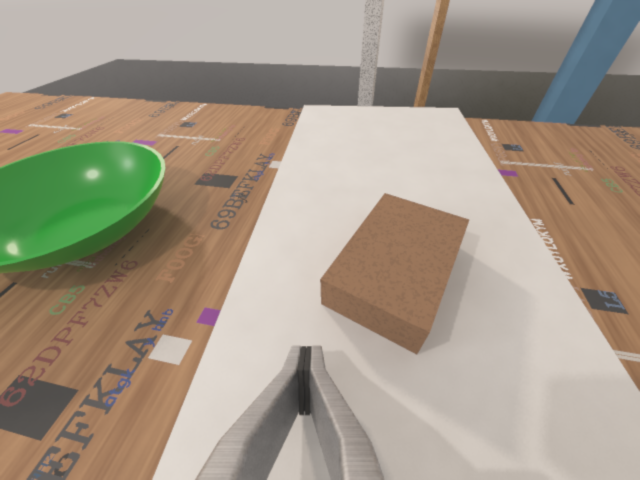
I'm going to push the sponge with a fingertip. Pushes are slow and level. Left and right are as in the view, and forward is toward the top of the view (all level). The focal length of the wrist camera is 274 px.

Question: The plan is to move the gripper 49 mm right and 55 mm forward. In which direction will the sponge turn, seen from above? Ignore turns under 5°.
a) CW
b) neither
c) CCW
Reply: b

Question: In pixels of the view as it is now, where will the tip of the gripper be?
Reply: [384, 278]

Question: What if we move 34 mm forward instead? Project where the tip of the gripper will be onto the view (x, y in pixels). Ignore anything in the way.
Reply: [308, 307]

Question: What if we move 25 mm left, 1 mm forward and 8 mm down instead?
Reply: [261, 369]

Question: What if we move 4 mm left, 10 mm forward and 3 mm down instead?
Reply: [301, 348]

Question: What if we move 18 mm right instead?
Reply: [342, 365]
